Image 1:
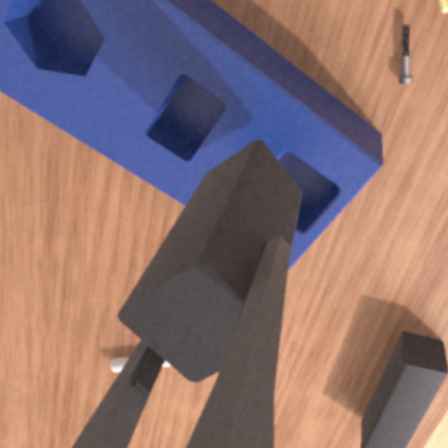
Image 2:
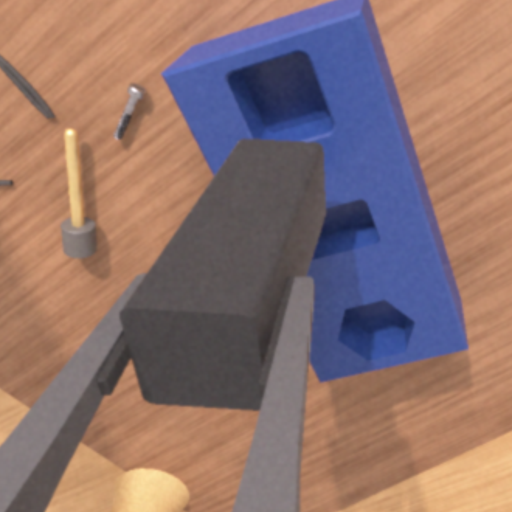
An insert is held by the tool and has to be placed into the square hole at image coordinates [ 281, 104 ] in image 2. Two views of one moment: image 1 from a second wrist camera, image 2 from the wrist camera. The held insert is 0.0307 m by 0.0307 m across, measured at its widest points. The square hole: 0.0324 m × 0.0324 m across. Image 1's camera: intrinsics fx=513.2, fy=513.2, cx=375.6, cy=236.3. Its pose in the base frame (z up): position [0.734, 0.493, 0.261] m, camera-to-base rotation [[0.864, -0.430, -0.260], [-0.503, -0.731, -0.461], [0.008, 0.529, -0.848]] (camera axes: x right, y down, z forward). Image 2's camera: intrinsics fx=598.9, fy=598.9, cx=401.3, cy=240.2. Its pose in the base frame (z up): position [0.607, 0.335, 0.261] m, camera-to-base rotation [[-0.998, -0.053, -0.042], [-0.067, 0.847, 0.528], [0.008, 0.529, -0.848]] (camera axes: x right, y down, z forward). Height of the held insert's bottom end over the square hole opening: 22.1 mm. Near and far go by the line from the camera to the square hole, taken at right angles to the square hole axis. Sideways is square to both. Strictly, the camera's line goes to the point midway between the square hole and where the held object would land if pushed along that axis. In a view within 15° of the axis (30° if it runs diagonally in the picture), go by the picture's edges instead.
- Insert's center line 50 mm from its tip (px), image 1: [230, 244]

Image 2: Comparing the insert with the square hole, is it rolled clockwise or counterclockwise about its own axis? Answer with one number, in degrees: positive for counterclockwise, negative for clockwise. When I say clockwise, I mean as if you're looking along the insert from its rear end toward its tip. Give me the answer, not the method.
-19

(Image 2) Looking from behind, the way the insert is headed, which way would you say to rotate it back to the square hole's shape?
Counterclockwise.
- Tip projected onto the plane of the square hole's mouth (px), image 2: [292, 154]
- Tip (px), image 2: [283, 179]

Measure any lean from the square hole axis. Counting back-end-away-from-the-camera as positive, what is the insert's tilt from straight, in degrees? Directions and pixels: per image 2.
2 degrees

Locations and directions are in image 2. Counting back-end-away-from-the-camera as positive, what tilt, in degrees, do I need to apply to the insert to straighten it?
-2 degrees
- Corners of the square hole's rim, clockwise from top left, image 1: [285, 149], [342, 190], [303, 234], [247, 198]
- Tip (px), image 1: [254, 185]
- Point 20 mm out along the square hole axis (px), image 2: [271, 123]

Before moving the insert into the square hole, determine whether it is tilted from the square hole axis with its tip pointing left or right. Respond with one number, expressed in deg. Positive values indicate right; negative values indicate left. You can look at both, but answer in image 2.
3

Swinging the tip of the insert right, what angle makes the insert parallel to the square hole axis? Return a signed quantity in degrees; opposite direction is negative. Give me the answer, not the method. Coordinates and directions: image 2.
-3
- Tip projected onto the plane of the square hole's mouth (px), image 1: [263, 163]

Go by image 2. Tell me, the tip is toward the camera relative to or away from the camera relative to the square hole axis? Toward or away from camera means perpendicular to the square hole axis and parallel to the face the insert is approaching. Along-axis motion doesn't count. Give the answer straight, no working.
Away

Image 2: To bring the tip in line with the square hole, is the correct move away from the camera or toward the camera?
Toward
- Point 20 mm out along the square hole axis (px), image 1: [289, 215]
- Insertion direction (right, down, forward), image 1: [-0.01, -0.53, 0.85]

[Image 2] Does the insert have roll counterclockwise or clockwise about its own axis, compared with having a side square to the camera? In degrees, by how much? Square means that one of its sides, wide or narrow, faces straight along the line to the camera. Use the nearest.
Counterclockwise, 26 degrees
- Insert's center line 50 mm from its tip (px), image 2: [246, 256]
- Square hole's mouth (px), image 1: [294, 194]

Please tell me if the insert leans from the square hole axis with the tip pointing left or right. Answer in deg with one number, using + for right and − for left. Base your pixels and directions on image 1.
-1

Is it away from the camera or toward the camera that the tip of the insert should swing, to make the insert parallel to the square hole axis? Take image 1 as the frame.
Toward

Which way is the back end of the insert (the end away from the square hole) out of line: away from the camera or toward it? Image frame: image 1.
Toward it
